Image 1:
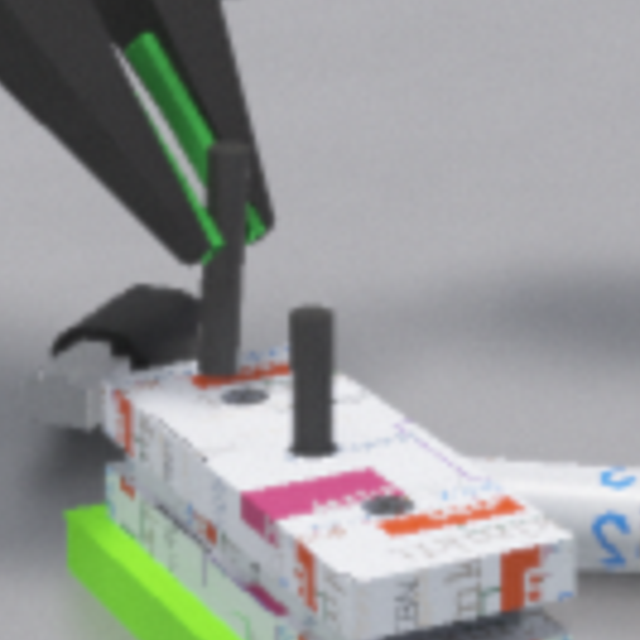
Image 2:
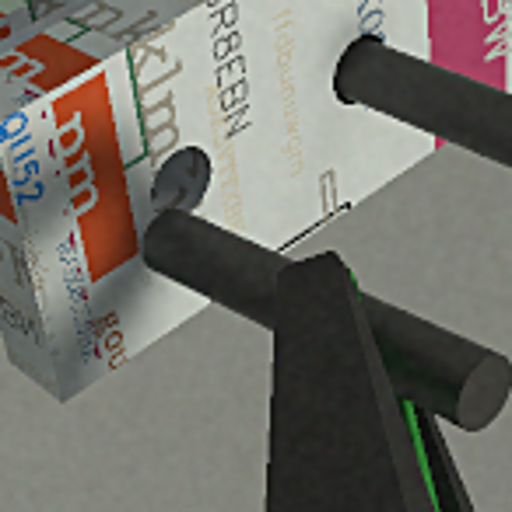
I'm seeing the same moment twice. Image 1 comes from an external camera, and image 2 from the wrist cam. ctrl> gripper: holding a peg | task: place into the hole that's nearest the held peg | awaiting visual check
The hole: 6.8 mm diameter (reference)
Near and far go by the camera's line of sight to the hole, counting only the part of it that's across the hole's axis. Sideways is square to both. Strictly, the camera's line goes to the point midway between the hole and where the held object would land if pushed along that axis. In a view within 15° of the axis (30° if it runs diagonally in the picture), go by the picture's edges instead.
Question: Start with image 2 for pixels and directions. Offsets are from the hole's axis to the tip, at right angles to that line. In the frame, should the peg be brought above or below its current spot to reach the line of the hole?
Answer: Above
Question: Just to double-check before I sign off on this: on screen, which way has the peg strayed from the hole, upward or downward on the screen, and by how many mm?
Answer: Downward, 5 mm
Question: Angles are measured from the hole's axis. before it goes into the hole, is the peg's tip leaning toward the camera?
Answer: no
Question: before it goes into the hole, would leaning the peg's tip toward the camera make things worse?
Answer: no
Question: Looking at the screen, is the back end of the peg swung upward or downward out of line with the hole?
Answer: upward
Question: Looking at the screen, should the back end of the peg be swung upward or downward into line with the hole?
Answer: downward
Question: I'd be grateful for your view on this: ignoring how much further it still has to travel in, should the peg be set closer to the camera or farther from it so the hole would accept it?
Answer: farther
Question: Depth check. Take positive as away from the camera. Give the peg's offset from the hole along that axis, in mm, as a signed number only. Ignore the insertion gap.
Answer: -1
